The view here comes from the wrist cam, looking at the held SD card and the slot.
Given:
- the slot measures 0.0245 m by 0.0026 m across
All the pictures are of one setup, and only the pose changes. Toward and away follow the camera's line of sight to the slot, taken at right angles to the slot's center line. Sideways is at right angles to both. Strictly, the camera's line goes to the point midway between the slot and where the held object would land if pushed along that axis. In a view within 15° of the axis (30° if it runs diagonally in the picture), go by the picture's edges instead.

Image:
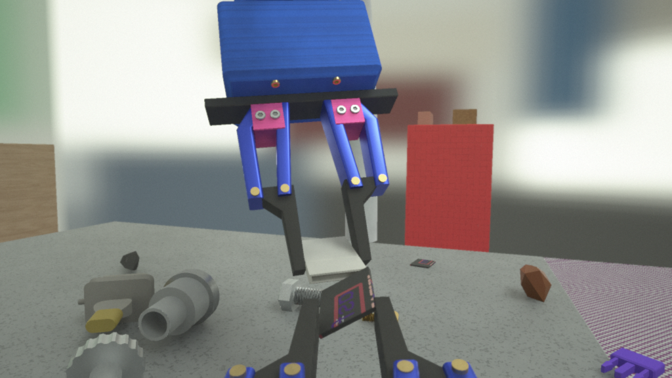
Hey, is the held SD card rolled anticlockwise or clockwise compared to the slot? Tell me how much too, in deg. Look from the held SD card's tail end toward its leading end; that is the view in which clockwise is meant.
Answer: anticlockwise, 29°
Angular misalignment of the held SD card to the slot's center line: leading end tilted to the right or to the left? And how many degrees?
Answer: right, 12°
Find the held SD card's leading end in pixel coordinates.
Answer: (345, 280)
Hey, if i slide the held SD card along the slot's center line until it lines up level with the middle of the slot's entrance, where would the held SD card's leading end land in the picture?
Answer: (342, 274)

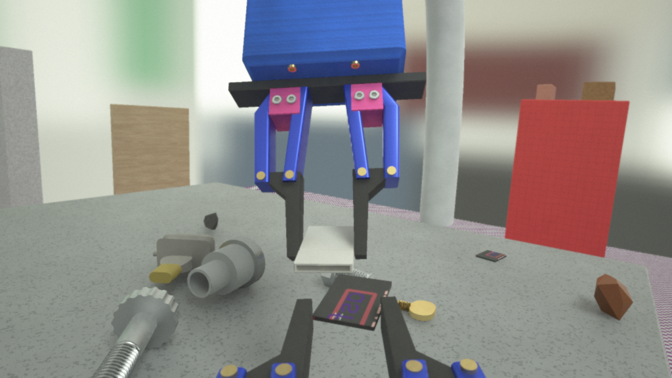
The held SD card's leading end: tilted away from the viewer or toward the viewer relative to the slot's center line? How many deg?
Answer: toward, 4°
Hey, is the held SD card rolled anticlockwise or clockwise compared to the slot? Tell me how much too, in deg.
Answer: 0°
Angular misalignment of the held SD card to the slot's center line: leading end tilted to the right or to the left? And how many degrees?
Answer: right, 14°
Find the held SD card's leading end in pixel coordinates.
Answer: (365, 279)
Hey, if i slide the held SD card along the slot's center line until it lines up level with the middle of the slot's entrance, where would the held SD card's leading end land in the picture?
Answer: (365, 273)

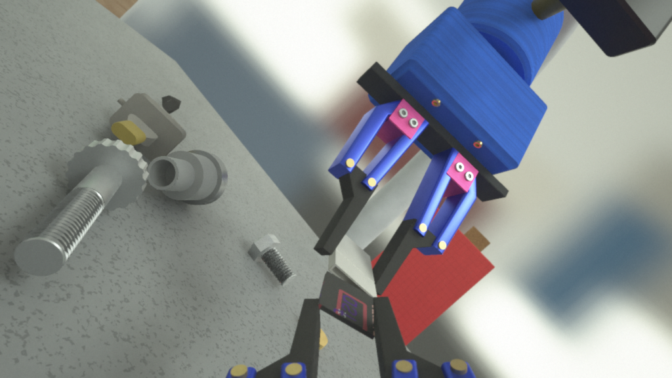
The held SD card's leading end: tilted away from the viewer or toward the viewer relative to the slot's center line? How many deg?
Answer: away, 6°
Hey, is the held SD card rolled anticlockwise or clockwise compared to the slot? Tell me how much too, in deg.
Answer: anticlockwise, 14°
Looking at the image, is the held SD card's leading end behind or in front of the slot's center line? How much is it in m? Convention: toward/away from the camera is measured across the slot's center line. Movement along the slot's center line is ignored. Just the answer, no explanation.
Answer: in front, 0.0016 m
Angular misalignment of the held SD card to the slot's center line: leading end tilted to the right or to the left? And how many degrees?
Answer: right, 3°
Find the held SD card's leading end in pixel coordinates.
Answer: (349, 286)
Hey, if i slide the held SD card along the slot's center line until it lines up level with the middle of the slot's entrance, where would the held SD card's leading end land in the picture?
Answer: (349, 282)

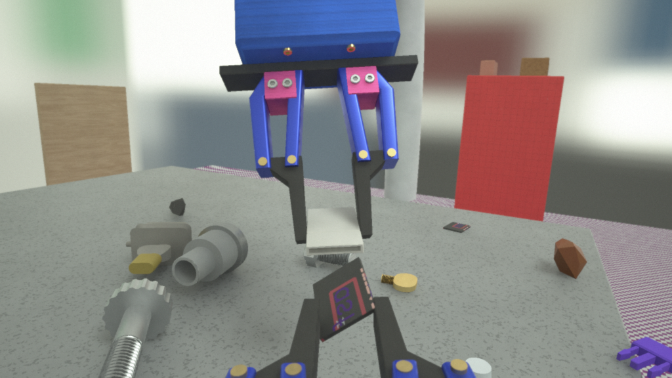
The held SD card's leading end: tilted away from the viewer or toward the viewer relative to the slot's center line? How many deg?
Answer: toward, 6°
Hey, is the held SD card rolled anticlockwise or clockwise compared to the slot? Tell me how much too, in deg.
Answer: anticlockwise, 31°
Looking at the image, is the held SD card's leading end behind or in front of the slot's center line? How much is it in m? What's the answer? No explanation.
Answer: behind, 0.0031 m
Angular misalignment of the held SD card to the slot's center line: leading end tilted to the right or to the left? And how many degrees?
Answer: left, 4°
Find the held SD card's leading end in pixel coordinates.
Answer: (336, 272)
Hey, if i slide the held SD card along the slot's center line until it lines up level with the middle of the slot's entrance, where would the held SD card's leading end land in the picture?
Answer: (335, 255)

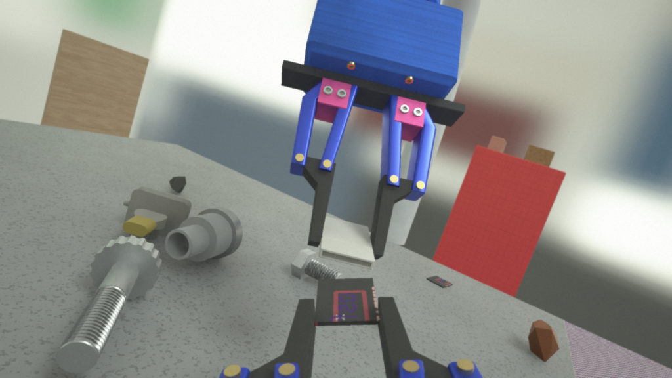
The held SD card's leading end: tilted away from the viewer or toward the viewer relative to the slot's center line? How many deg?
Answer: 0°
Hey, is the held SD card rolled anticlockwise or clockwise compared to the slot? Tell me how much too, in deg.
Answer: anticlockwise, 16°
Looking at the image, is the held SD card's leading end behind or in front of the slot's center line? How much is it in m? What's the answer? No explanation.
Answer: behind, 0.0027 m
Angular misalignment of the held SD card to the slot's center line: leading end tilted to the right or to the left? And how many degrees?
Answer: 0°
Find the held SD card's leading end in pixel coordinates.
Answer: (345, 280)
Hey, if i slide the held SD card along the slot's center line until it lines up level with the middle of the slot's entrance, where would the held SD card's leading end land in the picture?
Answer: (344, 264)

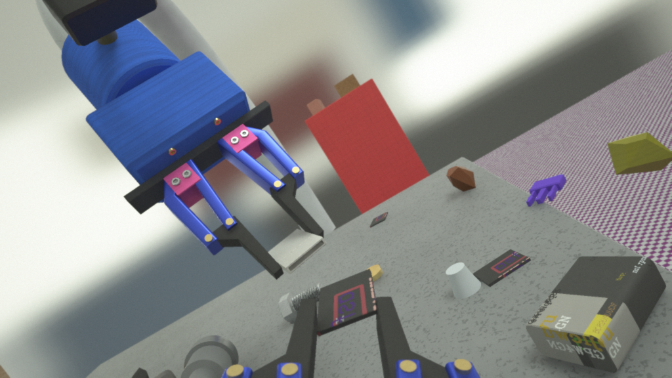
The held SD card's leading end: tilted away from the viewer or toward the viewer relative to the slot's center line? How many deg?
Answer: away, 14°
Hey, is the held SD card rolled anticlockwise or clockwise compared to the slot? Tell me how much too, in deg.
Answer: clockwise, 8°
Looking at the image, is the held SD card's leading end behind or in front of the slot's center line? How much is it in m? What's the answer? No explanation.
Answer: behind, 0.0016 m
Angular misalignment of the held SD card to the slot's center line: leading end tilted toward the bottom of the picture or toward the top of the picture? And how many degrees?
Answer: up, 25°
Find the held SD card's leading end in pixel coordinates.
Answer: (345, 280)
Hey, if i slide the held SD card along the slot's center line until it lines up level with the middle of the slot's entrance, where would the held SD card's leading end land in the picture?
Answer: (306, 260)

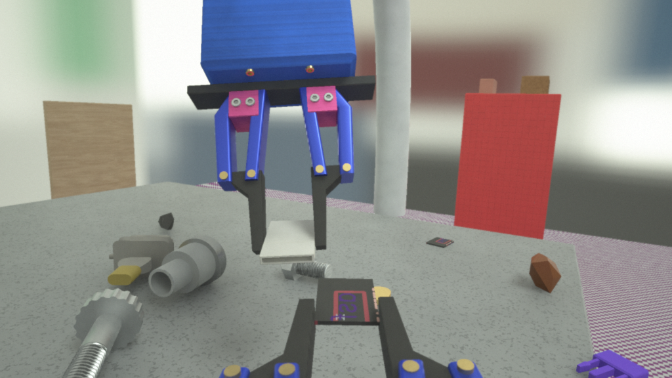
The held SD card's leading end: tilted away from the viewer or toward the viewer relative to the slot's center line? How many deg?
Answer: away, 1°
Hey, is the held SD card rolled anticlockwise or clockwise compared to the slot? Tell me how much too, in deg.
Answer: clockwise, 3°
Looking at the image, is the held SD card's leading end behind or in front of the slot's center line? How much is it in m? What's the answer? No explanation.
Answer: in front, 0.0017 m
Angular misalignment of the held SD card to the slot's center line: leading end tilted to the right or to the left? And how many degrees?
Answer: right, 2°
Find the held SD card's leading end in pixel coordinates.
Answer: (345, 280)
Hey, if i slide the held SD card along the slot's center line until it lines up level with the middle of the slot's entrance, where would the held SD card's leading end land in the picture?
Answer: (342, 257)

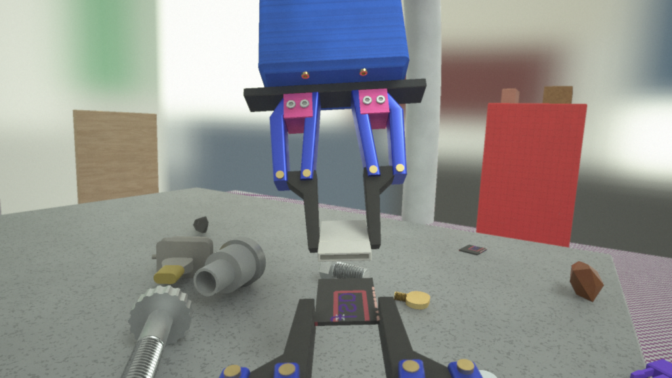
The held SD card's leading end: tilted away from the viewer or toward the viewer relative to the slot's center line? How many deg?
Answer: 0°
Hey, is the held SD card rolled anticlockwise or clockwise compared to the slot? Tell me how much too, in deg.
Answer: 0°
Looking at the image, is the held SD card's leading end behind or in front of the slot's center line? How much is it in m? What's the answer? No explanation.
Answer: 0.0000 m
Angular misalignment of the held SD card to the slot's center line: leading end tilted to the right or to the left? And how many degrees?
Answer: 0°
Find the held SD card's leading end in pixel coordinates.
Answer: (345, 280)
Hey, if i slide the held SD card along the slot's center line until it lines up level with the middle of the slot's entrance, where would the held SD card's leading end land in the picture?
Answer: (344, 256)
